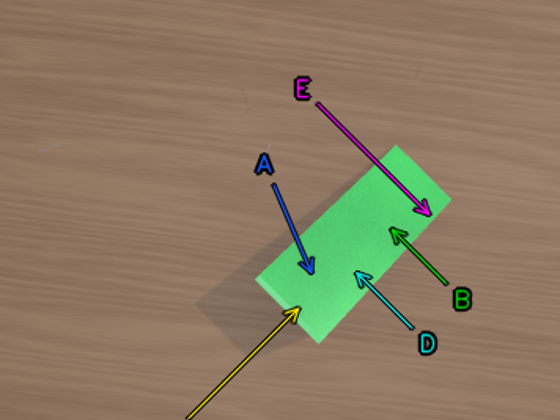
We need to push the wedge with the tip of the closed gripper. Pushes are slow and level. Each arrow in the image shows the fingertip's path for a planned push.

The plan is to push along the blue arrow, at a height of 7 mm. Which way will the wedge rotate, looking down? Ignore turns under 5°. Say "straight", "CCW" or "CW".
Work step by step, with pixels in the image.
The push goes from (273, 185) to (311, 272).
In the image, it goes mostly down.
The center of mass is at (339, 256).
The push's line passes left of the center of mass.
Pushing down, left of the center of mass, turns it counterclockwise.
Answer: CCW
